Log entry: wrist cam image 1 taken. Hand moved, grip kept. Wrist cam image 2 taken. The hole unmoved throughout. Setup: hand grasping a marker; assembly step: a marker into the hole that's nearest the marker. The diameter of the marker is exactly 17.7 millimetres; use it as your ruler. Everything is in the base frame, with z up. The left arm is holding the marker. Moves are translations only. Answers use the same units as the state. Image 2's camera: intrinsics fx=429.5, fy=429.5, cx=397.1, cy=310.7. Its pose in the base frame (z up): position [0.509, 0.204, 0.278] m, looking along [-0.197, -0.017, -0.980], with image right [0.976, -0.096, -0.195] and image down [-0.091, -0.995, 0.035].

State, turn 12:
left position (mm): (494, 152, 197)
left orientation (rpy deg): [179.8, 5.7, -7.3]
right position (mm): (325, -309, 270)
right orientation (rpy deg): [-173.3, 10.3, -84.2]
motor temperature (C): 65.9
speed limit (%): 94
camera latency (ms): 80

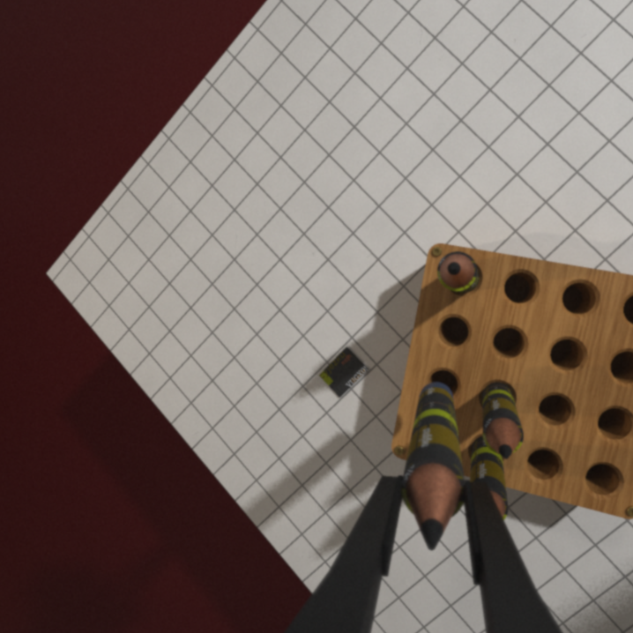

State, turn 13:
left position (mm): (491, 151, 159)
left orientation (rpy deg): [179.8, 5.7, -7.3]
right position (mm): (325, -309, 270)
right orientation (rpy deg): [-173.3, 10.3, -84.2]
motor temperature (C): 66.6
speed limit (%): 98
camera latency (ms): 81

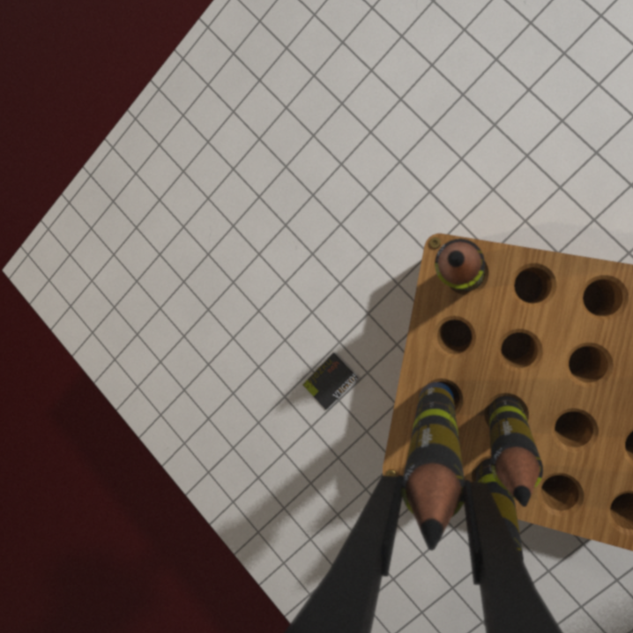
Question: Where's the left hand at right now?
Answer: (491, 151, 159)

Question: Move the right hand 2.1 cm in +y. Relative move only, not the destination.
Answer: (0, 21, 0)
